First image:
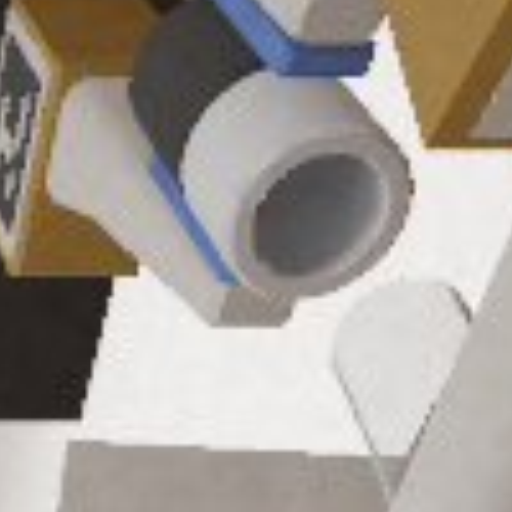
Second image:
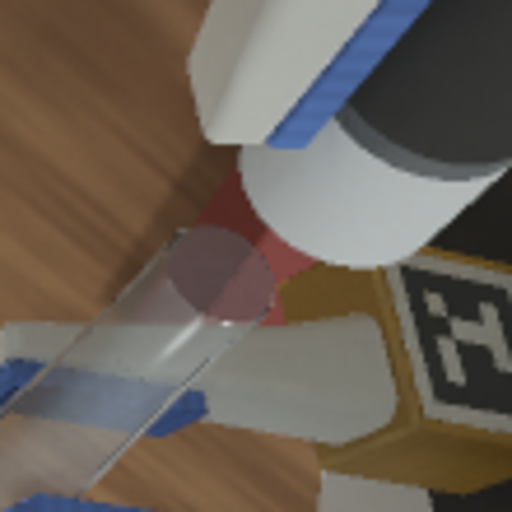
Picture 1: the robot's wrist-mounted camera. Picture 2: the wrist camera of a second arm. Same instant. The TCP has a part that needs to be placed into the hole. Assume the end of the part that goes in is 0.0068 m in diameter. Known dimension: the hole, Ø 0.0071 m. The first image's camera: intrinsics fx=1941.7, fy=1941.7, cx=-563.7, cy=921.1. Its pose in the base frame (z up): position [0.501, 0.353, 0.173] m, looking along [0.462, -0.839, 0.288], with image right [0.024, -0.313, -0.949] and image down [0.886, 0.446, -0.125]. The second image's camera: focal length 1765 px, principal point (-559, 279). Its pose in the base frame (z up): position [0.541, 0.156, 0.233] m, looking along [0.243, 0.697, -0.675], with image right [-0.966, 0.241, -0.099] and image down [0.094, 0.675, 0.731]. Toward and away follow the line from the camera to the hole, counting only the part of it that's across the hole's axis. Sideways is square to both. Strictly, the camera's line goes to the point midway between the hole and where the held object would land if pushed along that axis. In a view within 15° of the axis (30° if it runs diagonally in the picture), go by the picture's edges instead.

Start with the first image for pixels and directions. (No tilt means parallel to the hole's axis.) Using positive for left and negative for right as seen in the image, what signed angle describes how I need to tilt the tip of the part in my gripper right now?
5°
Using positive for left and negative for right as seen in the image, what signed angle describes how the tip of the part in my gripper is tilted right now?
-5°
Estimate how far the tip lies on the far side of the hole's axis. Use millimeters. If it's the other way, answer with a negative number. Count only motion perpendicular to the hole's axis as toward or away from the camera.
1.2
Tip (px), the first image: (397, 334)
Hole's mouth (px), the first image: (319, 218)
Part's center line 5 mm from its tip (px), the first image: (424, 388)
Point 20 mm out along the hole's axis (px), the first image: (447, 391)
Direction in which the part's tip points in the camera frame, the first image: [0.06, -0.74, 0.67]
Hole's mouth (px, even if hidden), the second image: (335, 183)
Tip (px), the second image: (220, 273)
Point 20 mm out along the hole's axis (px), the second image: (187, 341)
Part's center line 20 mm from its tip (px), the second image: (79, 413)
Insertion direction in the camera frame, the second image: [0.01, -0.44, -0.90]
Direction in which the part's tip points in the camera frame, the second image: [0.10, -0.48, -0.87]
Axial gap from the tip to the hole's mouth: 11.9 mm
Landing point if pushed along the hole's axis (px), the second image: (312, 172)
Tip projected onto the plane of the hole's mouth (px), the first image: (325, 236)
